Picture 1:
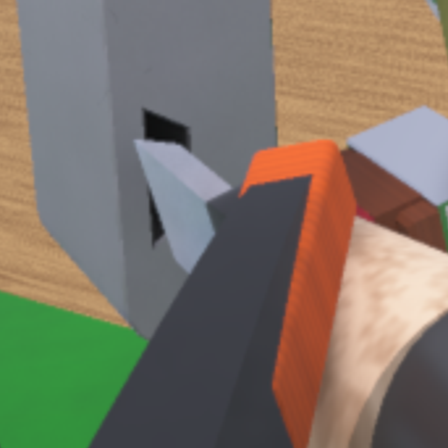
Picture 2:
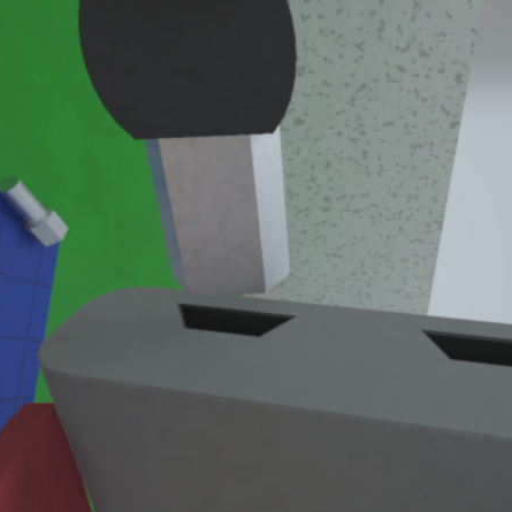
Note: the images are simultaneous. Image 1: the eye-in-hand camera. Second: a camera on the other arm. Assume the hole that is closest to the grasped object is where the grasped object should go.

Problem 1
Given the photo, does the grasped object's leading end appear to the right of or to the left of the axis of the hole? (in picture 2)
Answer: Right
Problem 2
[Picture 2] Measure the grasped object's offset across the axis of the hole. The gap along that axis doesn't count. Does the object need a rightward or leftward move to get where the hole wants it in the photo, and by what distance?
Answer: Leftward, 0.8 mm
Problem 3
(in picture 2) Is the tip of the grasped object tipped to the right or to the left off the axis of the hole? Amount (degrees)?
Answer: 1° right
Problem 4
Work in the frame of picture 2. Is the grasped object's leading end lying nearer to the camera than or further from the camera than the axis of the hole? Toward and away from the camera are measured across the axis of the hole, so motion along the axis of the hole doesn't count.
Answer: Further
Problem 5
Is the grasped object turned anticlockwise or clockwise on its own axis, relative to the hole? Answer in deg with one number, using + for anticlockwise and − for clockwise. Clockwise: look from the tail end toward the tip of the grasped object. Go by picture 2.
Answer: +14
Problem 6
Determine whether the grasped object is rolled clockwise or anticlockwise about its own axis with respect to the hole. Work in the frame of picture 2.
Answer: Anticlockwise
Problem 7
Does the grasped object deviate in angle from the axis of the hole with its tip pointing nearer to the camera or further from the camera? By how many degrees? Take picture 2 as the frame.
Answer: 1° nearer
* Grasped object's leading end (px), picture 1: [171, 189]
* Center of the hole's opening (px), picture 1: [170, 174]
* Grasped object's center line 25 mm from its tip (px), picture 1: [255, 264]
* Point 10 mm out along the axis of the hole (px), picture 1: [200, 199]
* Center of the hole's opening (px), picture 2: [228, 320]
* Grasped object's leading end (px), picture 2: [229, 286]
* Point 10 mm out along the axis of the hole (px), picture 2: [221, 262]
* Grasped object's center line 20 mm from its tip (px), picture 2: [210, 153]
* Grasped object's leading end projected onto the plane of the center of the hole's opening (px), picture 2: [233, 314]
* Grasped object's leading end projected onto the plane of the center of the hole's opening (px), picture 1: [157, 177]
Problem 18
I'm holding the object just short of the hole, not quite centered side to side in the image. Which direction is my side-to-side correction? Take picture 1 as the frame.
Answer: Rightward.
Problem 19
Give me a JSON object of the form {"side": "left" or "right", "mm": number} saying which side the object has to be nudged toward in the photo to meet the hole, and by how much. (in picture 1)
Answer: {"side": "right", "mm": 1.8}
